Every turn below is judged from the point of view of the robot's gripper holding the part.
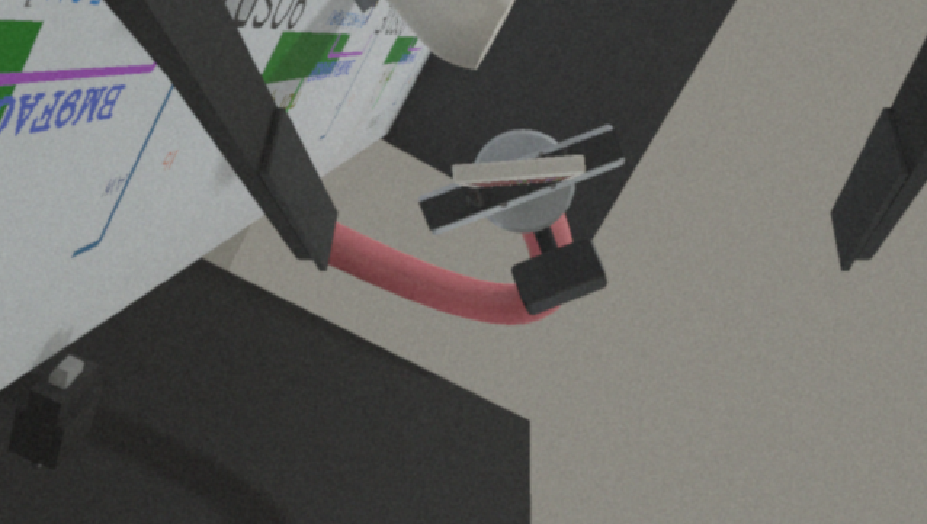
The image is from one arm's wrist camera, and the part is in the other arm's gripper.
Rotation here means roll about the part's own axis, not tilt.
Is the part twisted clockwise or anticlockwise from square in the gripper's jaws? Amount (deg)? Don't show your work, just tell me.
16° anticlockwise

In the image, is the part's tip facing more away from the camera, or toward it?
toward

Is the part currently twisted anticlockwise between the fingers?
yes
